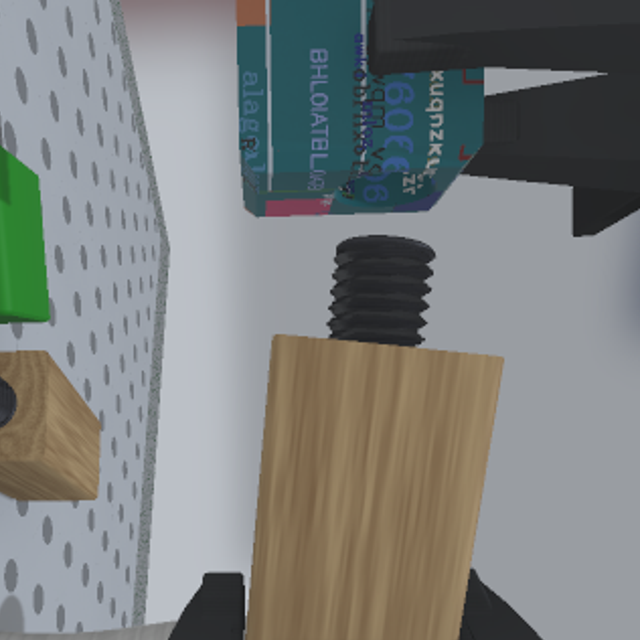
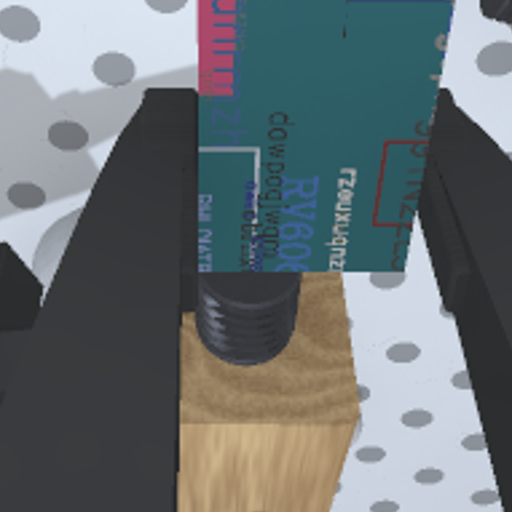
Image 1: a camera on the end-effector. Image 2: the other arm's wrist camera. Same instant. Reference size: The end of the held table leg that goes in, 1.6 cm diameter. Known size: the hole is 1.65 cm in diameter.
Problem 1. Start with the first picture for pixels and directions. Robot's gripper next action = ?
Tilt the held table leg's back end 7° right, pivoting on its leading end. Move the held table leg 4.8 mm to the far side. Then guide it straight in.
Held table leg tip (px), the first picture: (385, 249)
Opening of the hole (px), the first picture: (385, 191)
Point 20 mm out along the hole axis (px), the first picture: (384, 317)
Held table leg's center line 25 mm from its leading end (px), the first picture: (365, 408)
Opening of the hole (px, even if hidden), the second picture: (285, 213)
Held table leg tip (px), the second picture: (248, 258)
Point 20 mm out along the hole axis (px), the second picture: (278, 307)
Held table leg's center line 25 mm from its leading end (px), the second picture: (242, 347)
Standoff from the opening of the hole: 10.1 mm
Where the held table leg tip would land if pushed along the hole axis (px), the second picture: (250, 209)
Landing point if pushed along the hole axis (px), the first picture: (385, 181)
